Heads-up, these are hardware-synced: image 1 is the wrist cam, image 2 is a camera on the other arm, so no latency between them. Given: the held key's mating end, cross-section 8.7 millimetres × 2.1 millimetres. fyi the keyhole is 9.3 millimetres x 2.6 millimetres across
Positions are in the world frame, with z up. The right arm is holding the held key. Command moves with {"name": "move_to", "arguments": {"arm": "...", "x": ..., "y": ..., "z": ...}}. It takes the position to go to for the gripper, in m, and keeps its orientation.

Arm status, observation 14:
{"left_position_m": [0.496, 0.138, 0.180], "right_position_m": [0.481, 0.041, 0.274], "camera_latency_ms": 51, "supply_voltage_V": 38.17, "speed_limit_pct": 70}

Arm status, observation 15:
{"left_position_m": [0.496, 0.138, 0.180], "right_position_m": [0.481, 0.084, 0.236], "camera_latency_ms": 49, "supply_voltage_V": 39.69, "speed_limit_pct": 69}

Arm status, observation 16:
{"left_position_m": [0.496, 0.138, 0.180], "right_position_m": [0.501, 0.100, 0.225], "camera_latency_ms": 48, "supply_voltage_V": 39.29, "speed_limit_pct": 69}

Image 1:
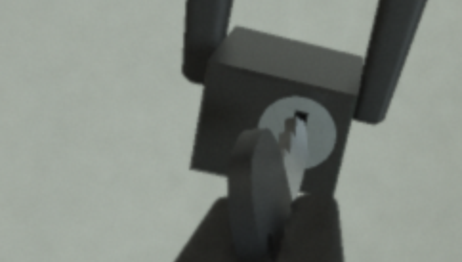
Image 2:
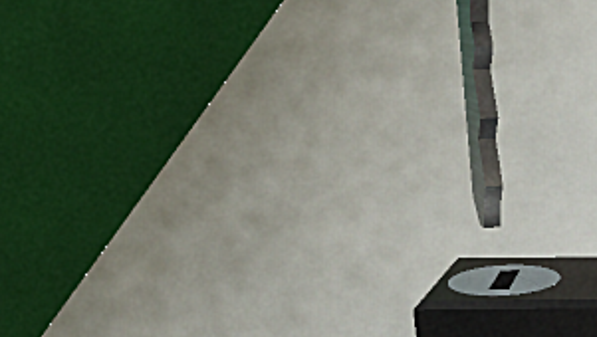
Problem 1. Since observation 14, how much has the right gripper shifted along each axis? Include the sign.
[0.020, 0.059, -0.049]
